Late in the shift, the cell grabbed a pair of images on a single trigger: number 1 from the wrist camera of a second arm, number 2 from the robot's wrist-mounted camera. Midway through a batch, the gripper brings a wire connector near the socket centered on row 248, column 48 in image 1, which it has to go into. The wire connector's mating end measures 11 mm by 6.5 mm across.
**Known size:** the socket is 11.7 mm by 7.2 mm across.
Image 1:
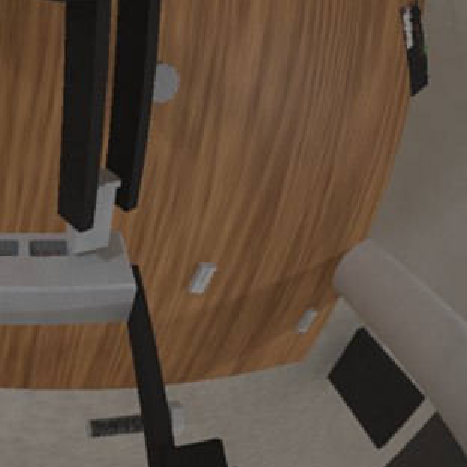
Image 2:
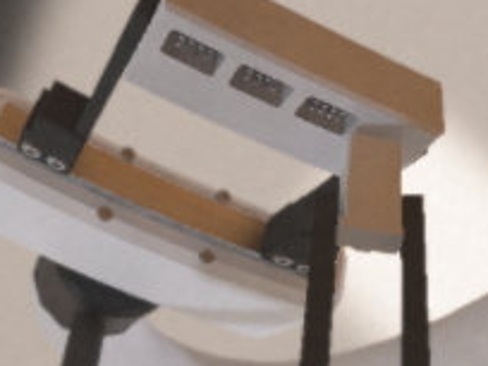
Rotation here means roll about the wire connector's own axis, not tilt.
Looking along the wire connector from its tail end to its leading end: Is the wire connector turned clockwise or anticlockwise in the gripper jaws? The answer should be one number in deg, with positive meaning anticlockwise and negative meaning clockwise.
-16

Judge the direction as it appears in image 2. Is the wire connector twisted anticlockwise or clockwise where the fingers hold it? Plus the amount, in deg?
Clockwise, 16 degrees

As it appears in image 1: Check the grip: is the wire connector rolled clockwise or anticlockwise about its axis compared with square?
Clockwise
